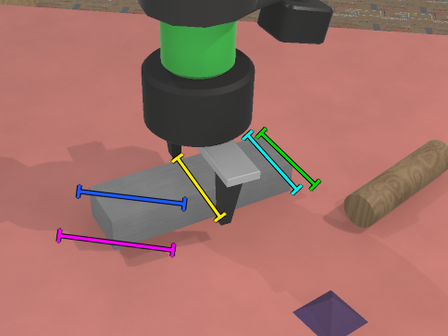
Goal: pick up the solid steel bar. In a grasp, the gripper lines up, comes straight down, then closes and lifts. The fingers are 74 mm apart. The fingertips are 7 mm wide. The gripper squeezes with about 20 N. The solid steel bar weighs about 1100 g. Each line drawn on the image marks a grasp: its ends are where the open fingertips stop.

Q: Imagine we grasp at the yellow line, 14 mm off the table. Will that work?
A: Yes.
